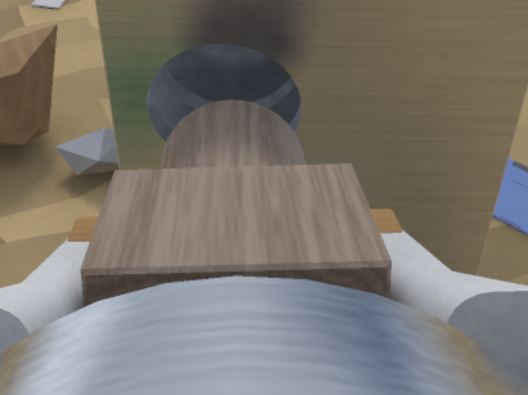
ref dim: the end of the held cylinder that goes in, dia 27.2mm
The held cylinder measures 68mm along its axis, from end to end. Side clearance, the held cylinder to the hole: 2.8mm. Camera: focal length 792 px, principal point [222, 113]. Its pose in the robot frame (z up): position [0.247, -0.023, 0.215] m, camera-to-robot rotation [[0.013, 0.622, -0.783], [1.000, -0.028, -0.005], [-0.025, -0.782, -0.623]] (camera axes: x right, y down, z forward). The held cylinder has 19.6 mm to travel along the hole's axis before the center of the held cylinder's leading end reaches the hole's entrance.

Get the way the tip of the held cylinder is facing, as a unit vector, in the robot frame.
[-0.94, 0.00, -0.35]
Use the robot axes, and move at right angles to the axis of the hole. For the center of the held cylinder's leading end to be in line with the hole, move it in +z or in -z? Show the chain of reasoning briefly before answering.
Move right ≈ -2.8 mm, along [0.08, 0.99, -0.09]
Move away from the camera ≈ 1.9 mm, along [-0.01, -0.09, -1.00]
z: -2.8 × -0.09 + 1.9 × -1.0 = -1.6 mm
Answer: -z
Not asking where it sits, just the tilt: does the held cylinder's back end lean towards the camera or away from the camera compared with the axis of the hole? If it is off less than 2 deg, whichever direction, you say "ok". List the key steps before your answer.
If it were straight, the held cylinder would be seen about 42° from end-on
It's seen about 22° from end-on
Its back end leans 42 - 22 = 20° towards the camera, so its tip points away from the camera
Answer: Towards
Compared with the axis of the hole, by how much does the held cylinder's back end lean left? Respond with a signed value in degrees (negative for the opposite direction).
-2
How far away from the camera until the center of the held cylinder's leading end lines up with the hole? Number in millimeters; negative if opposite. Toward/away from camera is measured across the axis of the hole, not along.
1.9
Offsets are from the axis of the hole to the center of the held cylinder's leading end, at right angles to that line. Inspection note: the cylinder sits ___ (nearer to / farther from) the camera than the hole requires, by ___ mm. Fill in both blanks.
Nearer to, 1.9 mm
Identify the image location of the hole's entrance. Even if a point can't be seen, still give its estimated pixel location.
[223, 108]
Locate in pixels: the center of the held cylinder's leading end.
[232, 165]
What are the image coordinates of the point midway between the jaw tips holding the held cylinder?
[235, 259]
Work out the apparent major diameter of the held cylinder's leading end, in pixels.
126
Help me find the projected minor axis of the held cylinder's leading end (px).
117
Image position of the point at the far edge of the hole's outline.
[218, 165]
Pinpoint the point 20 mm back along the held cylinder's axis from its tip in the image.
[234, 209]
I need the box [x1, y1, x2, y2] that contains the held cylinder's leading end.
[169, 105, 295, 222]
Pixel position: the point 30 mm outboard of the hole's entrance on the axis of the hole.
[213, 210]
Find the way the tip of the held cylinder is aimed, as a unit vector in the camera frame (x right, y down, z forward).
[0.00, -0.31, 0.95]
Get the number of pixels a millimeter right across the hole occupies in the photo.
4.7
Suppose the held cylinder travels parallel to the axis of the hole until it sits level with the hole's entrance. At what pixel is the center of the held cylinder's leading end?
[237, 102]
